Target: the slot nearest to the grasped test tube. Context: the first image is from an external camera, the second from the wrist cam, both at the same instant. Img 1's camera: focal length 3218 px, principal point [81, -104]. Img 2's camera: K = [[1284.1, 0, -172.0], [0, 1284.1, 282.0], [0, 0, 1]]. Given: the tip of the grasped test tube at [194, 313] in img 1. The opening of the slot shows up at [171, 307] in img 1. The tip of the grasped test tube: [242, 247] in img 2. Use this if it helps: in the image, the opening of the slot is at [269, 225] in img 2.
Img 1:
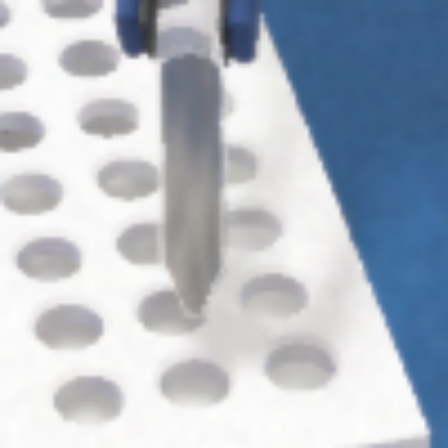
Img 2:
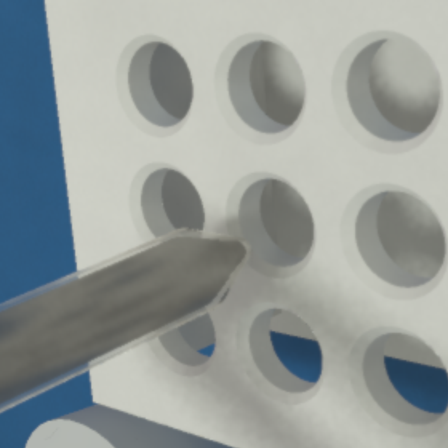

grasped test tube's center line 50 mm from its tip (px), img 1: [190, 52]
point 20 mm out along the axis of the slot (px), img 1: [170, 211]
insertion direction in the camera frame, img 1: [0.02, 0.82, 0.58]
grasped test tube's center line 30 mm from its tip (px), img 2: [72, 324]
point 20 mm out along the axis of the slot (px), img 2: [151, 272]
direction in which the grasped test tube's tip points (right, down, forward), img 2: [0.80, -0.30, 0.53]
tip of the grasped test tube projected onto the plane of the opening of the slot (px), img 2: [248, 245]
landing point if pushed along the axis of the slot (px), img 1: [194, 318]
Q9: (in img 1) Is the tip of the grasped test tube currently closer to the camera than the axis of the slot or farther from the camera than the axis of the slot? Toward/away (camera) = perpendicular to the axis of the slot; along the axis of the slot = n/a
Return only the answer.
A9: closer
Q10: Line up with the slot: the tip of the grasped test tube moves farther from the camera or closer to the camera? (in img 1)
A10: farther
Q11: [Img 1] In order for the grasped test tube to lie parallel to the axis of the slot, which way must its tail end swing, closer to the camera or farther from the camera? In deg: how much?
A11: closer, 3°
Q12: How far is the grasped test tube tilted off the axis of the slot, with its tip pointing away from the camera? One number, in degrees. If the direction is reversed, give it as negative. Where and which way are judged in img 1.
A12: -3
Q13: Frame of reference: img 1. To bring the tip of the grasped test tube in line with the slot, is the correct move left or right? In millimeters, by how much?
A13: left, 3.6 mm
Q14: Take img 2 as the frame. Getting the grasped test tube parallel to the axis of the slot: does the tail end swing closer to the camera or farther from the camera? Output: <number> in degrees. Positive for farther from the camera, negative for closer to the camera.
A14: 3
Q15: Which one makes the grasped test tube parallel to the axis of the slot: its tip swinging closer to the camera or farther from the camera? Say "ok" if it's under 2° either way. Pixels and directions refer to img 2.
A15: closer
